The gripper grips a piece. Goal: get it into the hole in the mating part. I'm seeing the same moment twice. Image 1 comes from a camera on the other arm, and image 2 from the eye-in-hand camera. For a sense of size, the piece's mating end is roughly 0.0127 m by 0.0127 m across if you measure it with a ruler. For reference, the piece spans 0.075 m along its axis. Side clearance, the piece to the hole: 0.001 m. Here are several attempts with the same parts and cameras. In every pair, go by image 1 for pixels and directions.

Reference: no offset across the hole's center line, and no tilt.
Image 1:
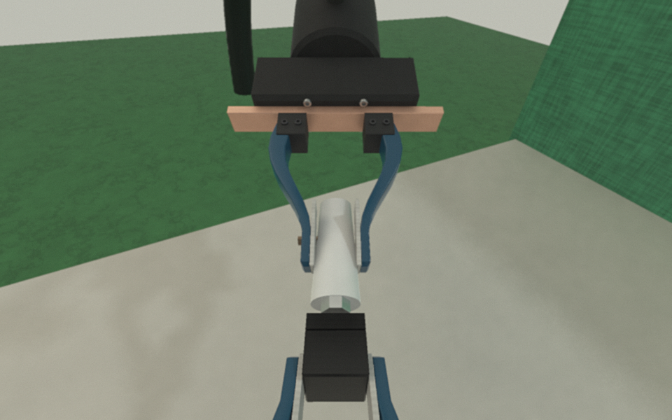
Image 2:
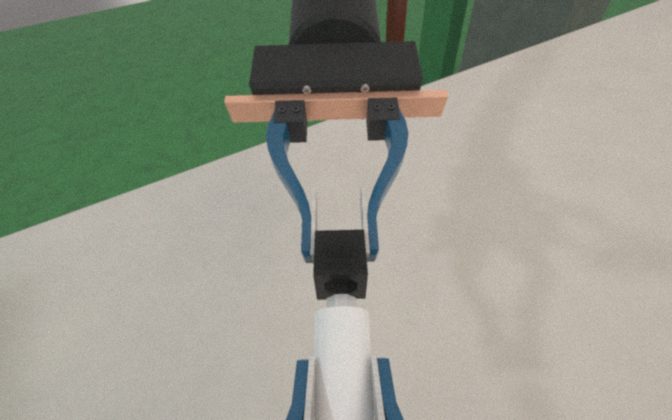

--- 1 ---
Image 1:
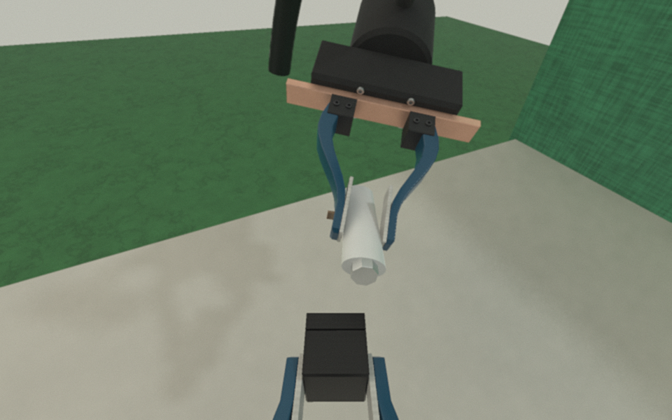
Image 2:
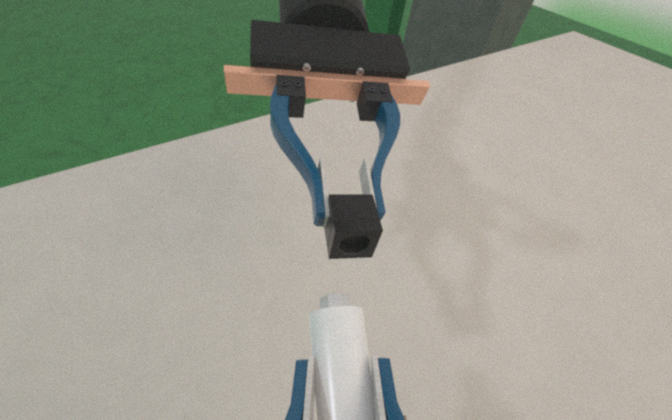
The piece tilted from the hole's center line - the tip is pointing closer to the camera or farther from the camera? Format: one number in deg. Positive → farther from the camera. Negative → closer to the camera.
-5
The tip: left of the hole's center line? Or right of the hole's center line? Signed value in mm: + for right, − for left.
13.7
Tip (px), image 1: [364, 276]

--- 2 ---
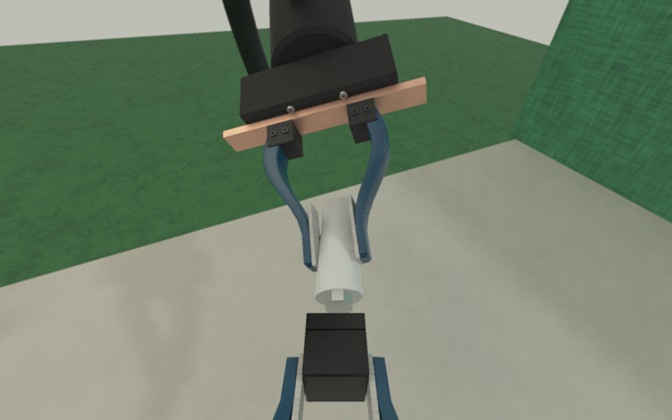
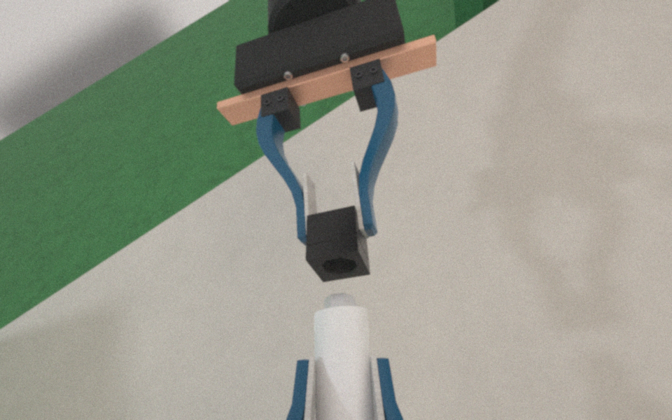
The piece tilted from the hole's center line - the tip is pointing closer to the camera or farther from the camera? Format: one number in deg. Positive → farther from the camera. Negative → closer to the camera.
0
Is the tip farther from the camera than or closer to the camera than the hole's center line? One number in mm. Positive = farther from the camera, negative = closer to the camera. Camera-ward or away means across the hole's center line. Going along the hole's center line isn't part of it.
4.3
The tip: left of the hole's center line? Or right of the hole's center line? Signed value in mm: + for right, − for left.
1.4
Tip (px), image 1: [338, 308]

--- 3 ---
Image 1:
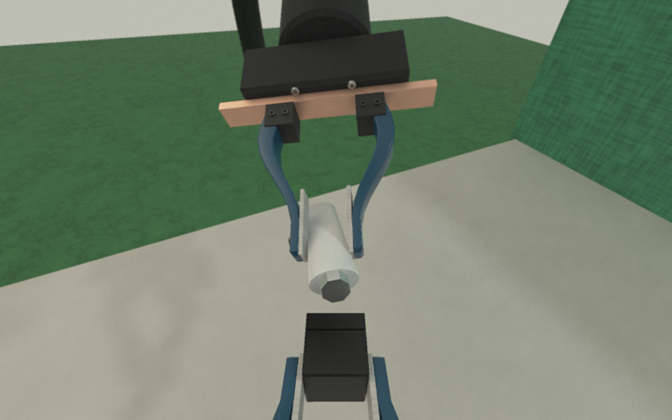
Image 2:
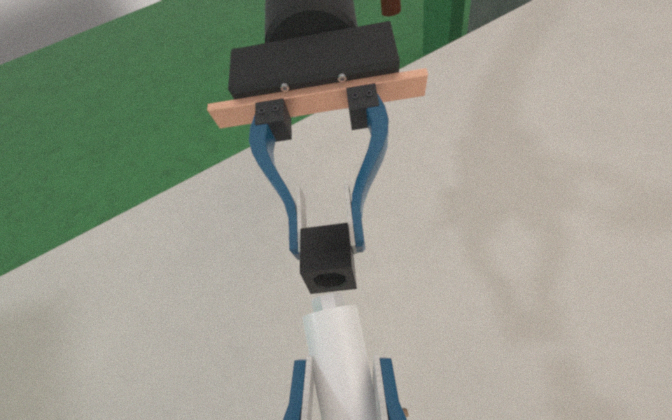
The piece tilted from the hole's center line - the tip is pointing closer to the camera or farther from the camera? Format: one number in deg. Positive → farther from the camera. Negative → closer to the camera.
-13
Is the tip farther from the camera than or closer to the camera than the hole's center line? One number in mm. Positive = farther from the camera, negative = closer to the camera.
-9.6
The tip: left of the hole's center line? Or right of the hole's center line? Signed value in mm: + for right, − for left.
0.1
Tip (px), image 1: [335, 291]

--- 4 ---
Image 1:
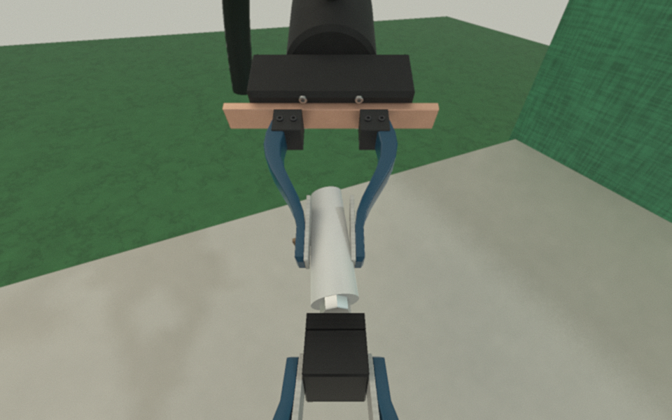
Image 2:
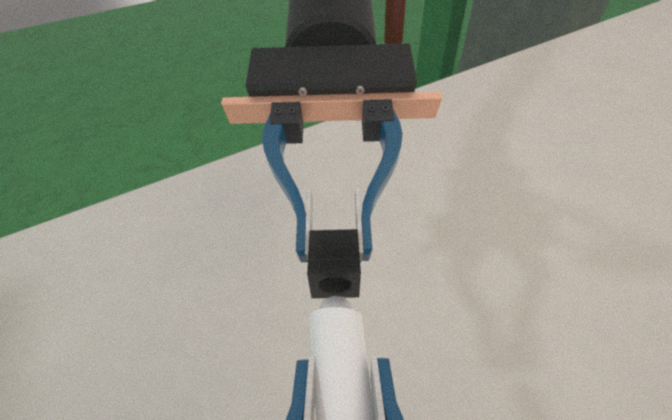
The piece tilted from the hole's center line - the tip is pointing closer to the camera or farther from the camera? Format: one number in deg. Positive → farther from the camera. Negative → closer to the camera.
7
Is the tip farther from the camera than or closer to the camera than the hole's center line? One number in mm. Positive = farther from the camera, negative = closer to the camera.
1.6
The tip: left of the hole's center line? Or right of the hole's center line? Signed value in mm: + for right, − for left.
0.1
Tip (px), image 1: [335, 314]

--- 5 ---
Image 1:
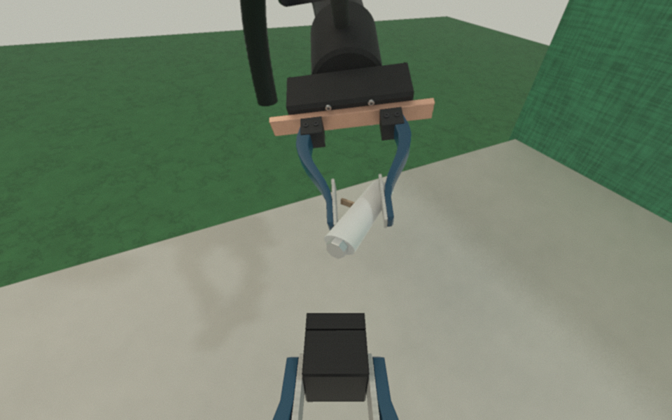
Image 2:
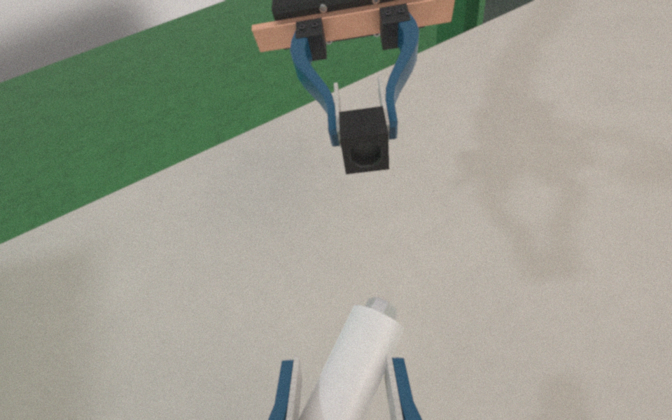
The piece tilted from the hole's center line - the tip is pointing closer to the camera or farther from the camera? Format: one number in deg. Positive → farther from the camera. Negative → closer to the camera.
1
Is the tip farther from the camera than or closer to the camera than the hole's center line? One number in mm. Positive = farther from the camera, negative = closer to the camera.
25.3
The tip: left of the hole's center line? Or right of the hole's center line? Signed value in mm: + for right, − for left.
-0.5
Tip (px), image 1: [334, 251]
